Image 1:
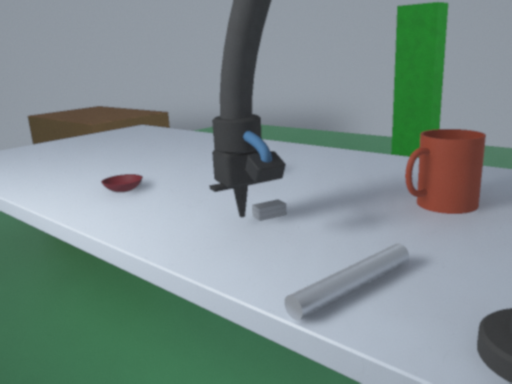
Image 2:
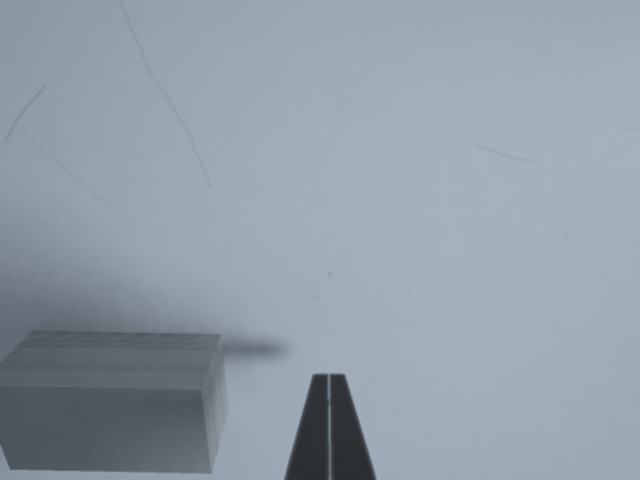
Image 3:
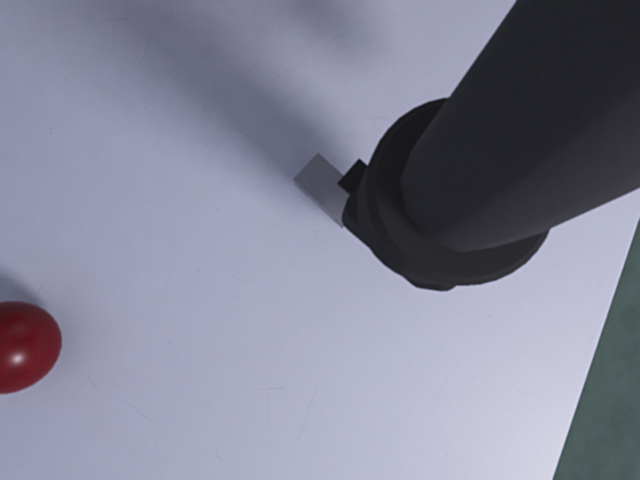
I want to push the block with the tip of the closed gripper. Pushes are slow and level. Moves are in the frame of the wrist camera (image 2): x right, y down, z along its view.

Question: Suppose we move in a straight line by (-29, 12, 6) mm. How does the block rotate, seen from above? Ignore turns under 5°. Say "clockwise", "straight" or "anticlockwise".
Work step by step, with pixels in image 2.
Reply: The push goes from (328, 380) to (205, 424).
In image 2, it goes mostly left.
The center of mass is at (119, 399). Projected to the push's height, it's at (116, 403).
The push's line passes below the center of mass.
Pushing left, below the center of mass, turns it clockwise.
Answer: clockwise
